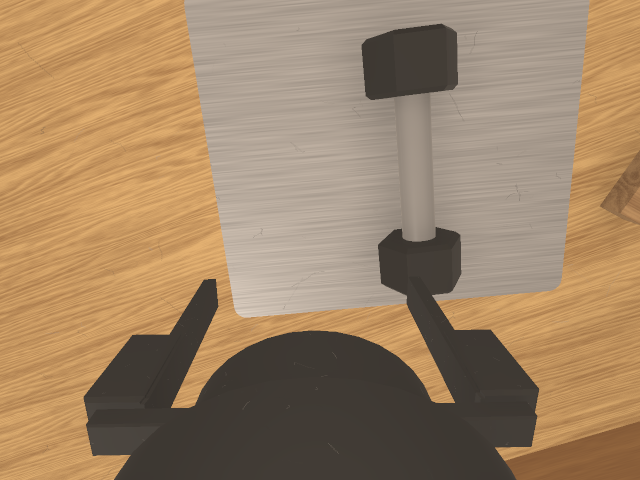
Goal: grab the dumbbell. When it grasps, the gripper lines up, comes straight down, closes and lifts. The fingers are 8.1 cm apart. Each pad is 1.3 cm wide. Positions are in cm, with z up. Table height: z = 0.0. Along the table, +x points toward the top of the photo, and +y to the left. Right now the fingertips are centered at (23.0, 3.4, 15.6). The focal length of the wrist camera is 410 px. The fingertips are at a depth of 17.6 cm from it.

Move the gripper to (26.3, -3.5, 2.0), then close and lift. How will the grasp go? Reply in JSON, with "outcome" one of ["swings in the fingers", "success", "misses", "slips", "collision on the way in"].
{"outcome": "success"}
